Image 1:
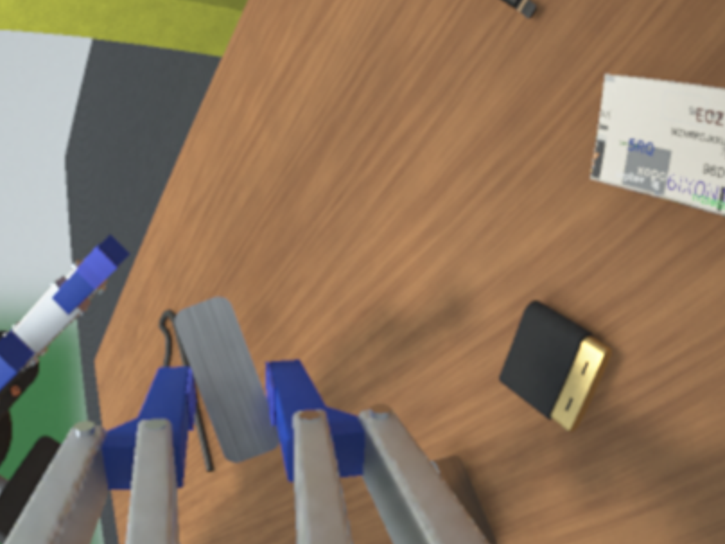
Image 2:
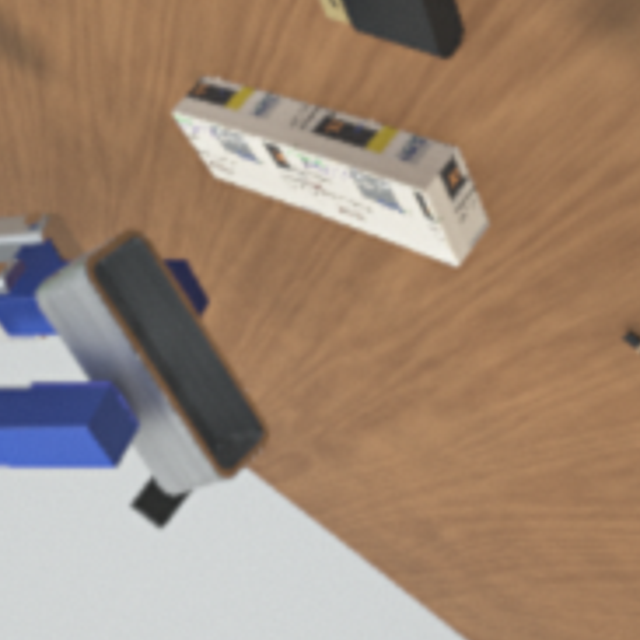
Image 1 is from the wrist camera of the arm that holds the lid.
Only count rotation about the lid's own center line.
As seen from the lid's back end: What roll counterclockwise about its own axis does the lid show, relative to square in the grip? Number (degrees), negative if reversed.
17

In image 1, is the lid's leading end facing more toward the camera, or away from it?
away

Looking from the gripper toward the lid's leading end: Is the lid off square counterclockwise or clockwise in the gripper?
counterclockwise

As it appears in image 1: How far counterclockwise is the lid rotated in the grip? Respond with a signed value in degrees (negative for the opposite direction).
17
